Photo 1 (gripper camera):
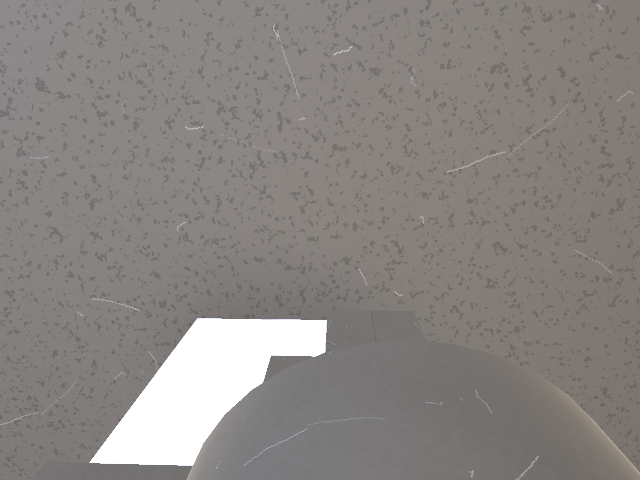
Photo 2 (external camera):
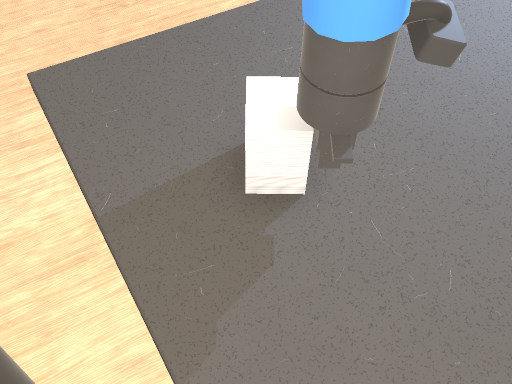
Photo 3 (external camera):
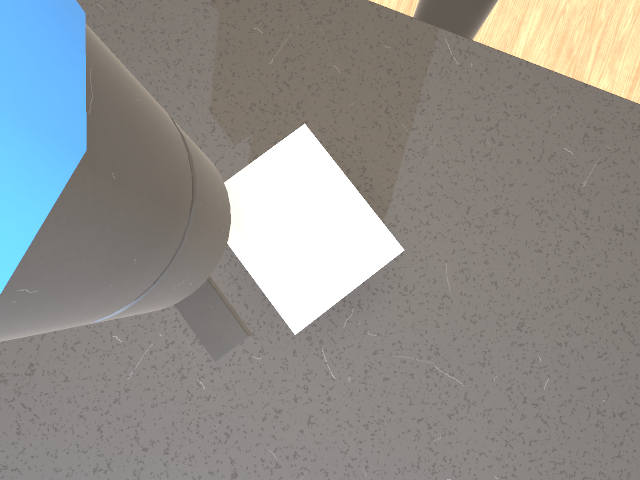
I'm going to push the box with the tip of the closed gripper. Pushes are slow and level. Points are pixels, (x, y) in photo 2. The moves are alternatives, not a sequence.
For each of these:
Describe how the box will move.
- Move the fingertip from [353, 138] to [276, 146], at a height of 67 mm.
It slides, and turns clockwise by about 40° (seen from above).
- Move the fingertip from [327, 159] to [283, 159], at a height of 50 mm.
It slides, and turns clockwise by about 25° (seen from above).
